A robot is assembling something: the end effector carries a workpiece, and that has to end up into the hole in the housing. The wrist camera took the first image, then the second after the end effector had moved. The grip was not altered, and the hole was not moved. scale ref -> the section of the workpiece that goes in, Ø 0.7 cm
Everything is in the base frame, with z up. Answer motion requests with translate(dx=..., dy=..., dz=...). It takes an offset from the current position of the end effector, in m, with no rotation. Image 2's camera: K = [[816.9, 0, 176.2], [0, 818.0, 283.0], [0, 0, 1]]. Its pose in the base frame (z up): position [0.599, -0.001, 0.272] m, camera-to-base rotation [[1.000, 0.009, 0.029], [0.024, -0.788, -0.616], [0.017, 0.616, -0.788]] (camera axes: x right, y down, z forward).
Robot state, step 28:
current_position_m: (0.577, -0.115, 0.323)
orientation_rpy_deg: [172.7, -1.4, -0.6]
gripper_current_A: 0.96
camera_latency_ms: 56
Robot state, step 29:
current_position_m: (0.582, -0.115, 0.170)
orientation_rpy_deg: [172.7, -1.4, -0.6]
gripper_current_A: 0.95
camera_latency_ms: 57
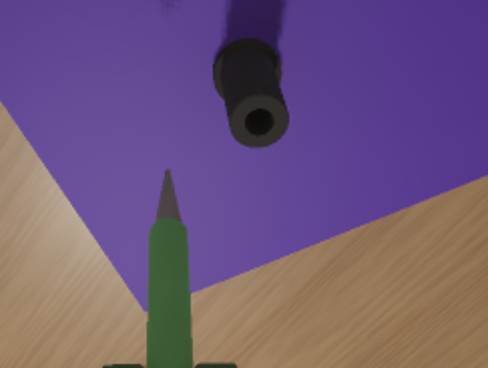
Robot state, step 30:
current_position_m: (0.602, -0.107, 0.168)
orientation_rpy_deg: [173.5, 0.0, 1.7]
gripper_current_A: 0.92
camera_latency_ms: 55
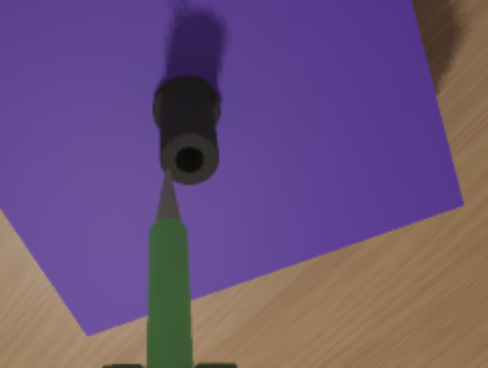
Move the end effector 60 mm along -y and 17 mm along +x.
translate(dx=0.017, dy=-0.060, dz=0.000)
